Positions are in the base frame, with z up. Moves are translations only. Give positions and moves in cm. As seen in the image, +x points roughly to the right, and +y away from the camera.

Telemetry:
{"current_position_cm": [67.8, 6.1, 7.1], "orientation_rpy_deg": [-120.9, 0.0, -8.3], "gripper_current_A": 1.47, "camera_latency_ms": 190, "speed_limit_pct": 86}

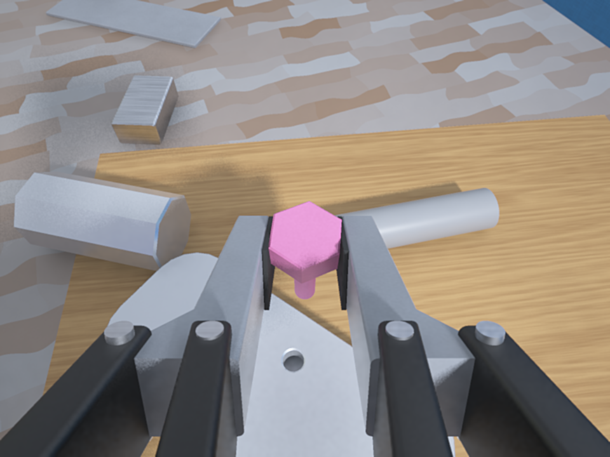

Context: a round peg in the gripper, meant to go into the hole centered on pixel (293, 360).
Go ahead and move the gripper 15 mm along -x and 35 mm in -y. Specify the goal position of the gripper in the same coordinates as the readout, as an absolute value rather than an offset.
[66.3, 2.6, 7.1]
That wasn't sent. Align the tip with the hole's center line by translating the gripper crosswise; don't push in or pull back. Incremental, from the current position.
[-0.6, -1.3, 0.0]
